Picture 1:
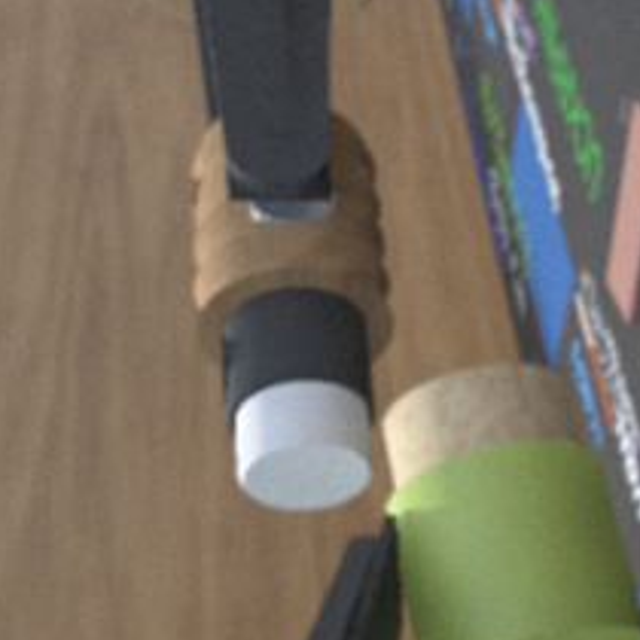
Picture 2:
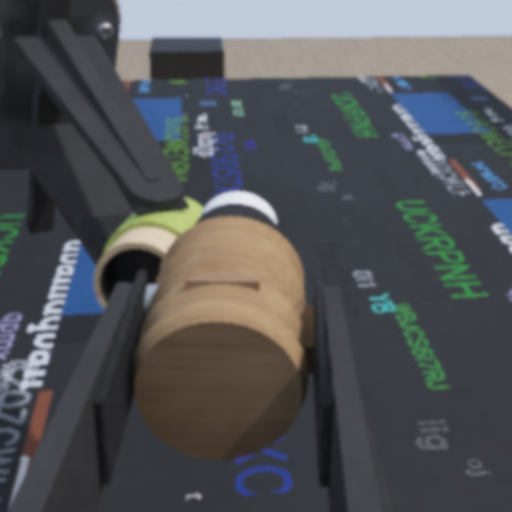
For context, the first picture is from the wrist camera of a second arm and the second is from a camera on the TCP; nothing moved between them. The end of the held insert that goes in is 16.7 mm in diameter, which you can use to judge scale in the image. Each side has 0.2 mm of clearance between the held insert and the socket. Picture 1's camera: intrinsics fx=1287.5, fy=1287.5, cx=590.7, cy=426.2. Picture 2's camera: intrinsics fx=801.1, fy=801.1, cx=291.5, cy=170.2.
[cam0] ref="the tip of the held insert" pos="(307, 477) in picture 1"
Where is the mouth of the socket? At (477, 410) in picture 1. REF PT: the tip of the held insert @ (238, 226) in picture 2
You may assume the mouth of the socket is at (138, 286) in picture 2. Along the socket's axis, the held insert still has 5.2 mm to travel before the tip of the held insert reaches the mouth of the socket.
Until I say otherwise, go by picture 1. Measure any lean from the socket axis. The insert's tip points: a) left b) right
a
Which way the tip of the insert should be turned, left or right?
It should be turned to the right.
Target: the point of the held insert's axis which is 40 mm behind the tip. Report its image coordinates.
(291, 241)
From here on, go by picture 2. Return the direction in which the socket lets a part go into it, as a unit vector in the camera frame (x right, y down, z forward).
[0.11, -0.27, 0.96]
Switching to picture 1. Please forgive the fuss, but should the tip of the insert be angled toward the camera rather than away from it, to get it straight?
No
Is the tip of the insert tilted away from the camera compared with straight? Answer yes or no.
no
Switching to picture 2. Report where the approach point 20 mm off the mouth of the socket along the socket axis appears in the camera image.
(110, 326)
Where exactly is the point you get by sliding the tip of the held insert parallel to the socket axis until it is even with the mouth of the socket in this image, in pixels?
(242, 218)
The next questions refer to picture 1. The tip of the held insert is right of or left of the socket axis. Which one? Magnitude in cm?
left, 2.14 cm
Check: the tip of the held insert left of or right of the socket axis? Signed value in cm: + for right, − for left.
-2.14
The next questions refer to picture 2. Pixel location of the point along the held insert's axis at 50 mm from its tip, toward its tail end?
(221, 367)
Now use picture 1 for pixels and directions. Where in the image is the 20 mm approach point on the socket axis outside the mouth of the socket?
(442, 265)
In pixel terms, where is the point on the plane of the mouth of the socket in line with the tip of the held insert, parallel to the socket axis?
(313, 514)
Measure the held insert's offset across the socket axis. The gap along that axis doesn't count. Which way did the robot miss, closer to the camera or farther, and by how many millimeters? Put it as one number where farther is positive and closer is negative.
+20.3 mm
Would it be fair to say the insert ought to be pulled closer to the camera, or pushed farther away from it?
pulled
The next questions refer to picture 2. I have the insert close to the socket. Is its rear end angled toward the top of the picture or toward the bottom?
Bottom
